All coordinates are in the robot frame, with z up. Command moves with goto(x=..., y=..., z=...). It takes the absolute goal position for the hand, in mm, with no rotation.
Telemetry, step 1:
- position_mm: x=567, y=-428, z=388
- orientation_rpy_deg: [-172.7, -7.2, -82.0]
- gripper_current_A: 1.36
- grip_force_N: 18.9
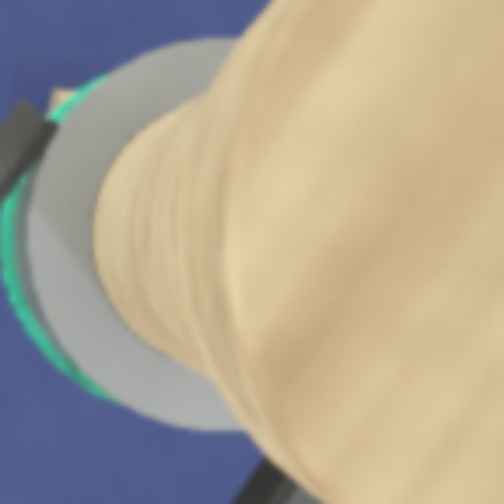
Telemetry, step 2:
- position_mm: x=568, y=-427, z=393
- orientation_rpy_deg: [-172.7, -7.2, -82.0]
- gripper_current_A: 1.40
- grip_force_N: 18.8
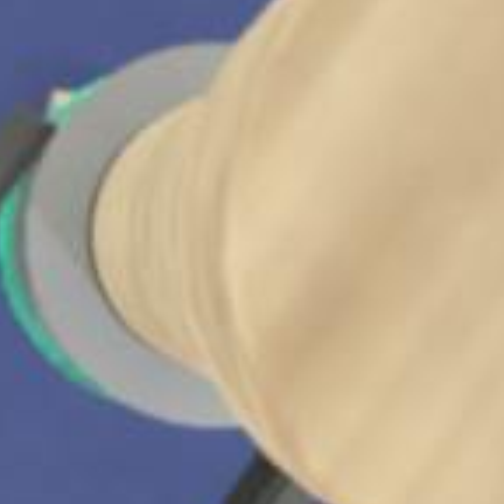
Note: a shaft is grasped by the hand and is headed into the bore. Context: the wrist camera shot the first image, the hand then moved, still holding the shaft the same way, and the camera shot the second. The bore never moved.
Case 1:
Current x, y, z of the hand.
x=568, y=-427, z=393
